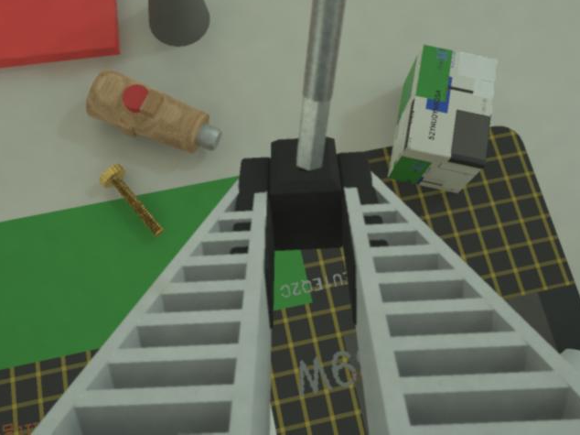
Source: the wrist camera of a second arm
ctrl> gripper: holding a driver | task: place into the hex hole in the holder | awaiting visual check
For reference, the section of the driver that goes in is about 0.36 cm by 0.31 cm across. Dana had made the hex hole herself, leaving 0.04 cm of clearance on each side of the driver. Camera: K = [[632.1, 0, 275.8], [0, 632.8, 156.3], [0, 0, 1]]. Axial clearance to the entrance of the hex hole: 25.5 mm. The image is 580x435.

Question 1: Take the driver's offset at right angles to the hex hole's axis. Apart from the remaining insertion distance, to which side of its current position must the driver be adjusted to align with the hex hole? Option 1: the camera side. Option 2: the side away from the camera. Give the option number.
2

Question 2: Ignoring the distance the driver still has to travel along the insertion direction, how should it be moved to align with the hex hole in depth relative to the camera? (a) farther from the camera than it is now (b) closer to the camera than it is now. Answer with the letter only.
a

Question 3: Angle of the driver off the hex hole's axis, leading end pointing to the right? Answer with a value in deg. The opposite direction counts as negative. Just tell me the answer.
-8

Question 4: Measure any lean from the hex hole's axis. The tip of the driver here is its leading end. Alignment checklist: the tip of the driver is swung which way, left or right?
left
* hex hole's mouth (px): (308, 165)
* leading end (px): (308, 163)
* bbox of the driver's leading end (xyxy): [296, 156, 321, 171]
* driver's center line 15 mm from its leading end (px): (322, 55)
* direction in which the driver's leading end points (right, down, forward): [-0.07, 0.82, 0.57]
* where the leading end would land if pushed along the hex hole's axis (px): (316, 305)
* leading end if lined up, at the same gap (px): (301, 45)
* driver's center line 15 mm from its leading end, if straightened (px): (303, 54)
